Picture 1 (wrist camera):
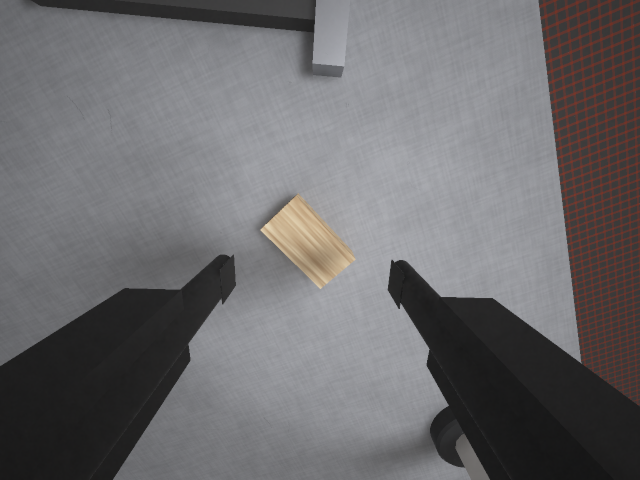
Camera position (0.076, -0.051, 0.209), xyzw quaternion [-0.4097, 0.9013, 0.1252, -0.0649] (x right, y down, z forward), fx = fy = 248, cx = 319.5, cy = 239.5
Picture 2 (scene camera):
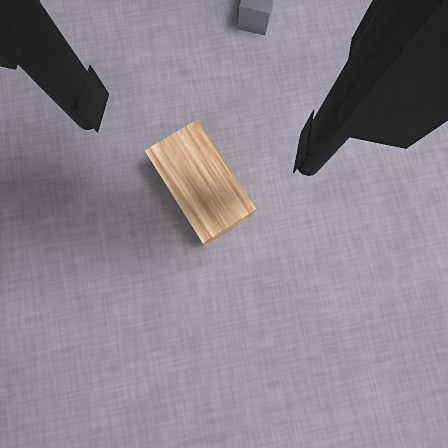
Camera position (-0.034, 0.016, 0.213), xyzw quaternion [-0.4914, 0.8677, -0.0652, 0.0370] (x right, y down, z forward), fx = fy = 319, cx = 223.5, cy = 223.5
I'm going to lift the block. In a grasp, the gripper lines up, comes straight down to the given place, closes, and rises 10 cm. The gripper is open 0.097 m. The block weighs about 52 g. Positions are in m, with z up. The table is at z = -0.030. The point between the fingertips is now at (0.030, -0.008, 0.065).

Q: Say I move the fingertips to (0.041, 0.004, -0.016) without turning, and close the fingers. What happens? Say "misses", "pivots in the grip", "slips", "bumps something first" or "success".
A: bumps something first
